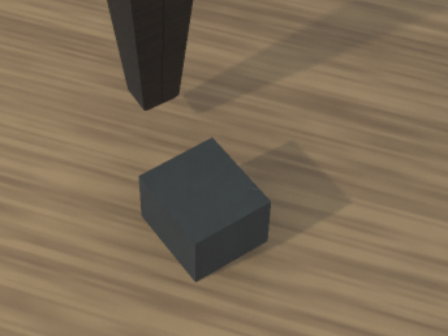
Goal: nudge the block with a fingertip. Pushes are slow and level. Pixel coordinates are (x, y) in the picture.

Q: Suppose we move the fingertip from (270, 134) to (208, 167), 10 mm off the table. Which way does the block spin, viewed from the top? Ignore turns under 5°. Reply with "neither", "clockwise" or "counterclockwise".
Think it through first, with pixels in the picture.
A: In the picture, it goes mostly left.
The center of mass is at (204, 209).
The push's line passes above the center of mass.
Pushing left, above the center of mass, turns it counterclockwise.
Answer: counterclockwise
